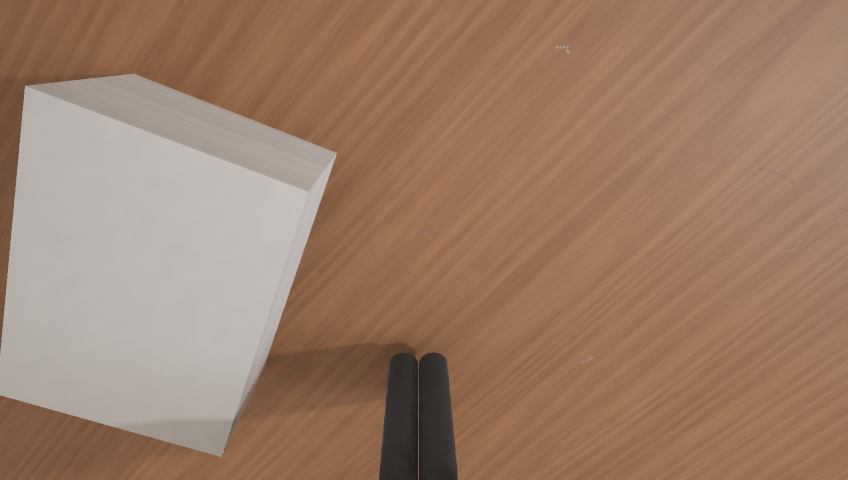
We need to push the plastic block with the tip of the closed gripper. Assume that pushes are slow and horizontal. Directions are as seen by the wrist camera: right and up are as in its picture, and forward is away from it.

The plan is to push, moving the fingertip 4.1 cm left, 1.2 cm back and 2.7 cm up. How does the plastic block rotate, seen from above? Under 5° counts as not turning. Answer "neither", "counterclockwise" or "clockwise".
neither
